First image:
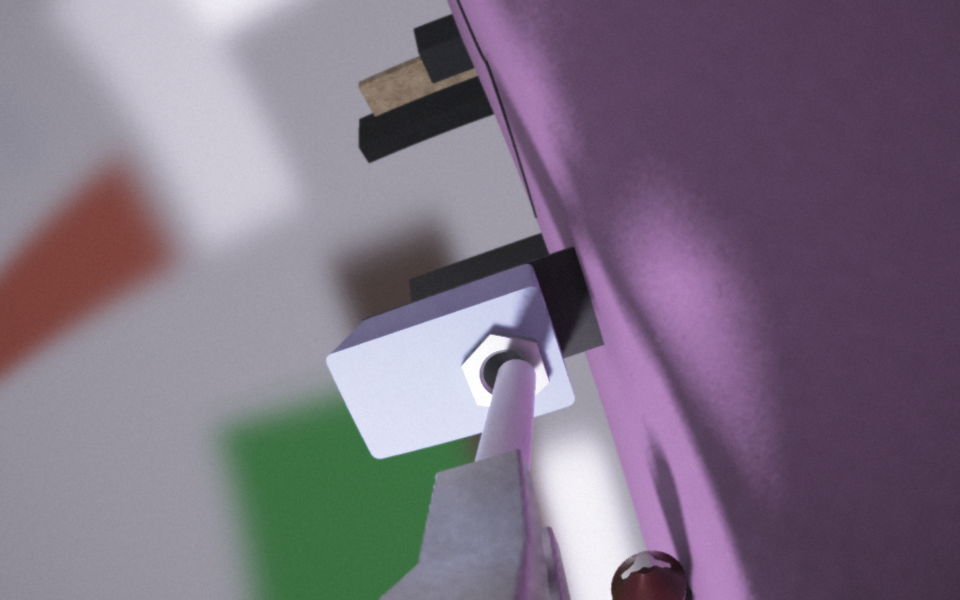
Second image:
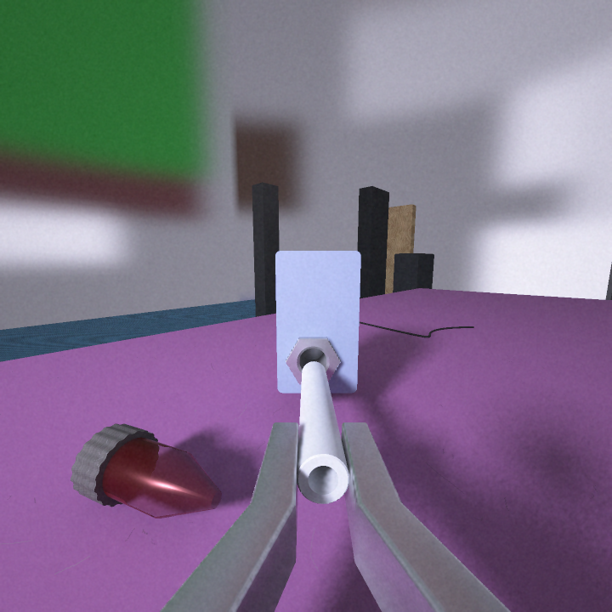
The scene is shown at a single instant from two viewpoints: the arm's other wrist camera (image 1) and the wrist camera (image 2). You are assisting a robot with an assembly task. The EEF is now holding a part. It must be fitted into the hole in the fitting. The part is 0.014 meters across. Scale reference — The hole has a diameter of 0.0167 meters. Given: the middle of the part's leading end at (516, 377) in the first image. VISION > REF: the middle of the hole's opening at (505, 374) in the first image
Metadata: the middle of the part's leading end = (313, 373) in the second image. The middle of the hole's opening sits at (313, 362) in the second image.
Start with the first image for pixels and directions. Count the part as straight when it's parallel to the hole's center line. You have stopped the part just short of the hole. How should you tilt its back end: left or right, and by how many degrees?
Right, 4.4°

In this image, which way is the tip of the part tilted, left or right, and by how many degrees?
Right, 4.4 degrees

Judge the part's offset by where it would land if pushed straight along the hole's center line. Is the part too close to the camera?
Yes.

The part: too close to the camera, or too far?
Too close

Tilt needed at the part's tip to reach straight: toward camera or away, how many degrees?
Away, 1.5°

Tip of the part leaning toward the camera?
Yes

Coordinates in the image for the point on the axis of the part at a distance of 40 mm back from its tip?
(506, 437)

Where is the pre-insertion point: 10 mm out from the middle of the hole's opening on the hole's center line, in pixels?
(505, 385)

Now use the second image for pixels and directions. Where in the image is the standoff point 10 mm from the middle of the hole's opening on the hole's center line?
(313, 368)

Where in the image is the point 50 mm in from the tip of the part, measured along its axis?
(317, 410)

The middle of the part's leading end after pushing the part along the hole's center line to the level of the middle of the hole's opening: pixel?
(313, 369)

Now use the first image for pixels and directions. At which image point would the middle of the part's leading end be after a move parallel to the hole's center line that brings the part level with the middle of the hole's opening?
(516, 370)
